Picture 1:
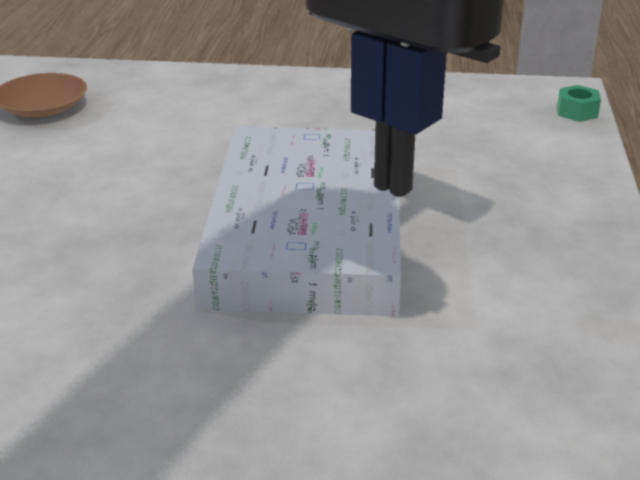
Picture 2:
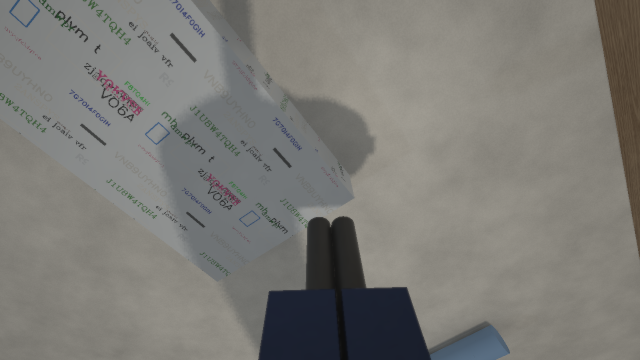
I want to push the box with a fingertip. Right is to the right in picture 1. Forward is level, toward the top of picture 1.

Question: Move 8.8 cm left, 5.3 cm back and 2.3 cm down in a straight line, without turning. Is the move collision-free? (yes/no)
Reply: yes
